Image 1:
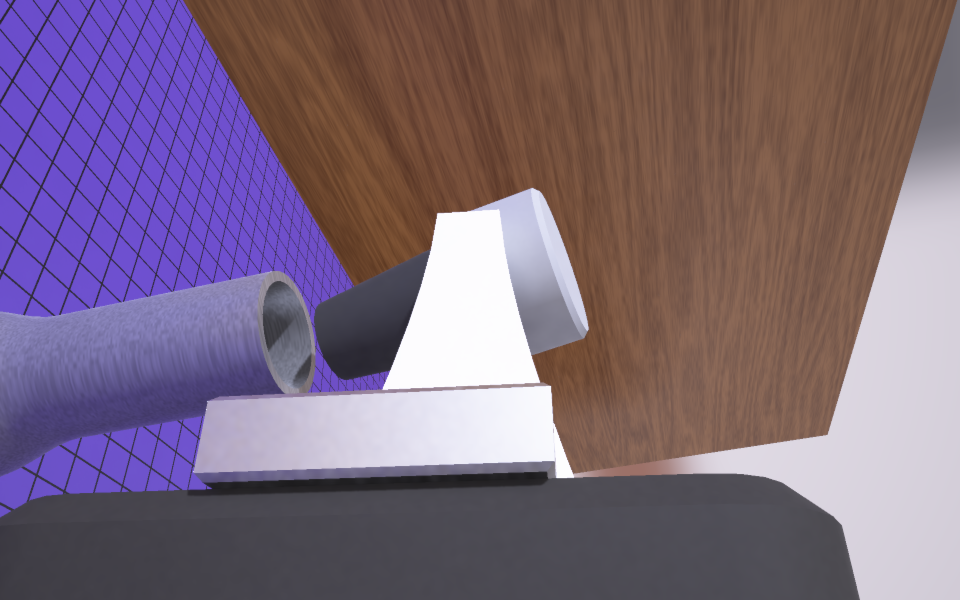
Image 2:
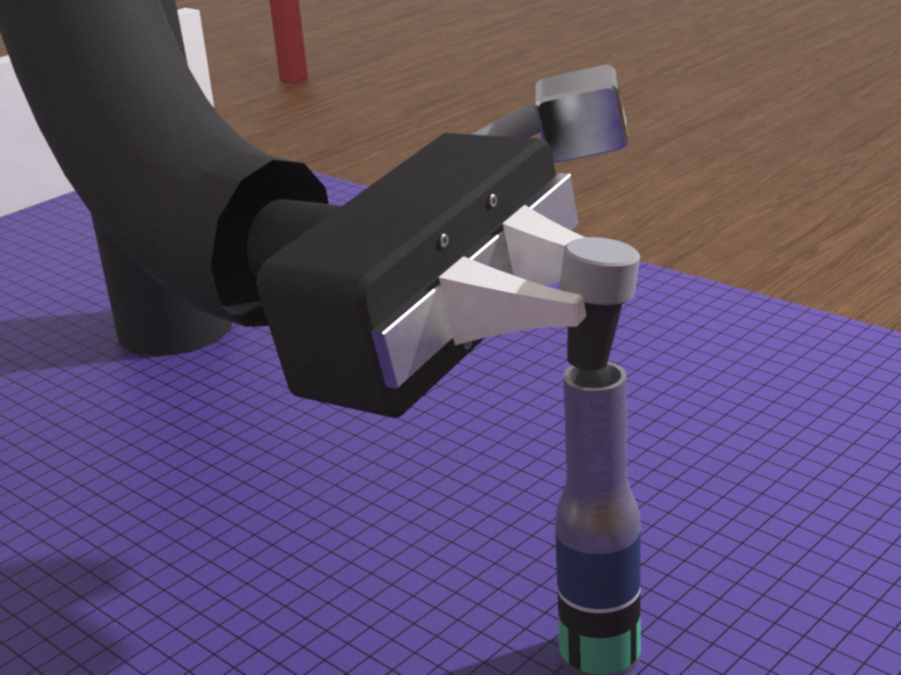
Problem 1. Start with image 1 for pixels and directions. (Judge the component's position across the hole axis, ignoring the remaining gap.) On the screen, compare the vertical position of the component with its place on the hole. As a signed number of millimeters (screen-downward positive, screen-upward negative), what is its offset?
+2.8 mm
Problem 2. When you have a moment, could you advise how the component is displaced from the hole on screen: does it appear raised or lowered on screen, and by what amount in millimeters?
Lowered, 2.8 mm
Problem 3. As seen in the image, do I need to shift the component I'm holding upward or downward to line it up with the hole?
upward
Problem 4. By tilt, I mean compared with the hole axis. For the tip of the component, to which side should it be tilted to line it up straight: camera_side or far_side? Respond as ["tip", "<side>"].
["tip", "camera_side"]
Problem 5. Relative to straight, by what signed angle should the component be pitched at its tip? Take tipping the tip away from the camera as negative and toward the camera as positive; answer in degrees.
+3°
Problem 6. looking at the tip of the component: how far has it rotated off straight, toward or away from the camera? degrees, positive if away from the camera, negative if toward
+3°
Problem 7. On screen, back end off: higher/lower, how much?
Higher, 8°
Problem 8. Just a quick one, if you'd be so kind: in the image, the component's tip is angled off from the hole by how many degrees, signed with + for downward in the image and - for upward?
+8°
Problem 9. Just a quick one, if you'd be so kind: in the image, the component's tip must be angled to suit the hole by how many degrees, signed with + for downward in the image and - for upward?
-8°
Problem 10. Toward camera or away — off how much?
2.8 mm away from the camera.
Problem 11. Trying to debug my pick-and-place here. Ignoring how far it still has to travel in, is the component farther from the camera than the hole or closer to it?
Farther
